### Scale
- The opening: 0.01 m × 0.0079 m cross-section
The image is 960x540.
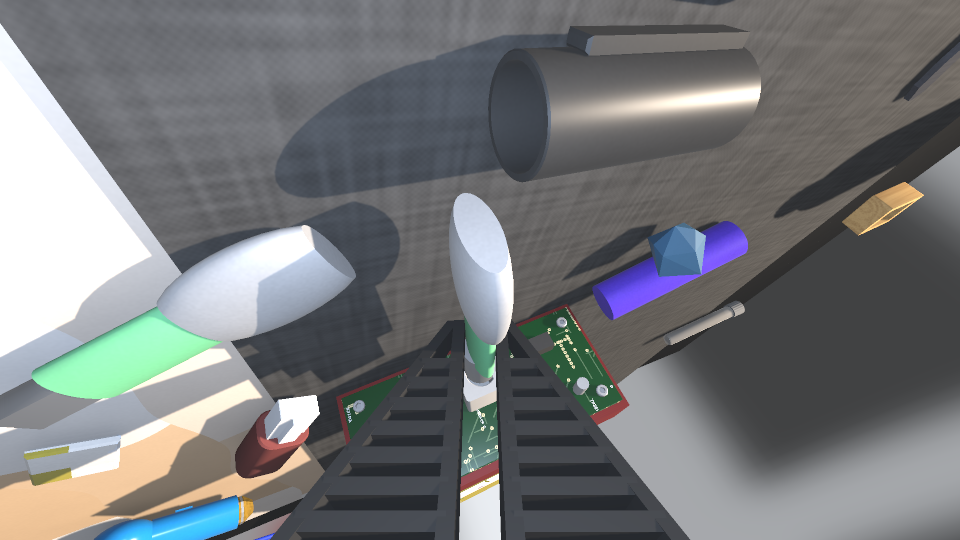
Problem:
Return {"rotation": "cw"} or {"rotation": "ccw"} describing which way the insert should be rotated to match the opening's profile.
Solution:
{"rotation": "ccw"}
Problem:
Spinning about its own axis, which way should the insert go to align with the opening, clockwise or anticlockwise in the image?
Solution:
It should go anticlockwise.
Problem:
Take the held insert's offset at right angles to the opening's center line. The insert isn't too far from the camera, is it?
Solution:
No, it isn't.
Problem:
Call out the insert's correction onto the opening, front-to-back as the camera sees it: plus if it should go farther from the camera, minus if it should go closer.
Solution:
+1.6 mm
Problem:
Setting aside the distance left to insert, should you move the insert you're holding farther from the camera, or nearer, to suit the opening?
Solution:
Farther
